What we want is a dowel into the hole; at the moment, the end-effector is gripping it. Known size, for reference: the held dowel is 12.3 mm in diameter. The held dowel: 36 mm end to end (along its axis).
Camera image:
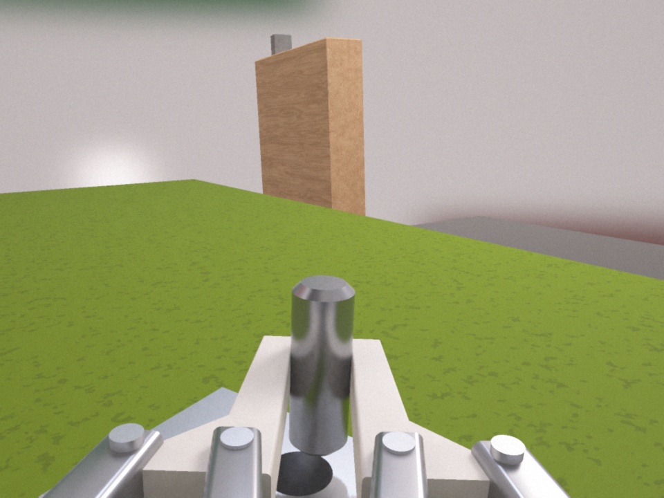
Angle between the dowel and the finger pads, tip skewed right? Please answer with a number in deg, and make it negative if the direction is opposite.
0.0
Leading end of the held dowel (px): (318,443)
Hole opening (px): (298,472)
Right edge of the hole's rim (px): (332,473)
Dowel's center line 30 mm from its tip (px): (322,309)
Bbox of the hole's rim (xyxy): [264, 451, 332, 496]
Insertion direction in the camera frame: [-0.04, 0.97, 0.26]
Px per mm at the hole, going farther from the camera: 3.1
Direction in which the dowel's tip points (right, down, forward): [-0.04, 0.97, 0.26]
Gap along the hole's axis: 7 mm
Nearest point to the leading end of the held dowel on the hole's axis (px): (299,443)
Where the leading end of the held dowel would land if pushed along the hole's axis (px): (316,472)
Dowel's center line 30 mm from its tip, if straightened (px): (322,309)
